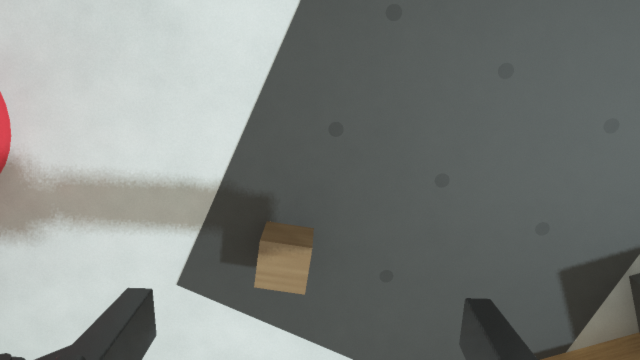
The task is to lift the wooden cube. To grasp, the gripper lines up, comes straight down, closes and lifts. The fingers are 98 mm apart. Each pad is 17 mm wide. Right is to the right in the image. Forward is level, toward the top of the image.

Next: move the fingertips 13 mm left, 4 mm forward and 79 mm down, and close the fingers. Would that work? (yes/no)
no
